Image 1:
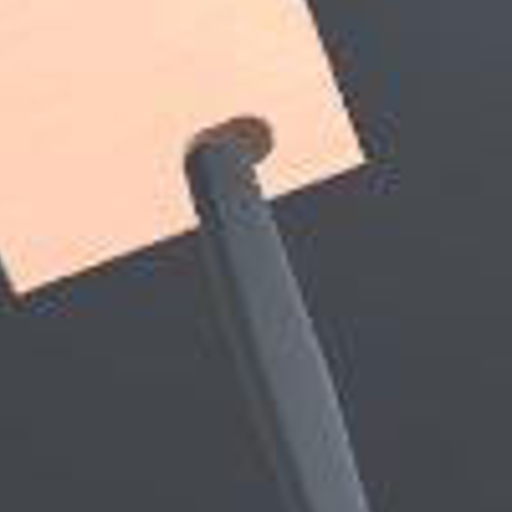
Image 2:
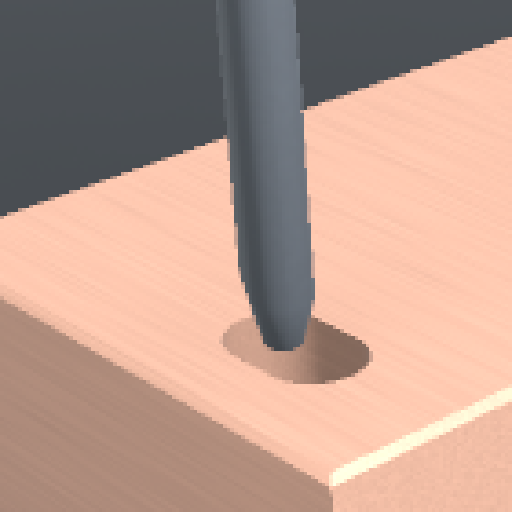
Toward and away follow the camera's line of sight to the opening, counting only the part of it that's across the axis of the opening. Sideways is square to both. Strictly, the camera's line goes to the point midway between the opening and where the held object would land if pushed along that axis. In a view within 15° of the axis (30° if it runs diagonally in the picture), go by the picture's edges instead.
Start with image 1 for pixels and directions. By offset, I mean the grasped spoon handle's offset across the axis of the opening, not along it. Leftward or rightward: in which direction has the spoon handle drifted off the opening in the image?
Leftward
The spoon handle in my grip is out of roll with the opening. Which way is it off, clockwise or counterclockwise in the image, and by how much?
Clockwise, by 27.7°.
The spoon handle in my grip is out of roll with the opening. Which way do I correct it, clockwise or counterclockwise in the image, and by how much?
Counterclockwise, by 27.7°.
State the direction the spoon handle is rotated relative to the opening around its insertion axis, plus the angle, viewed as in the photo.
clockwise, 27.7°
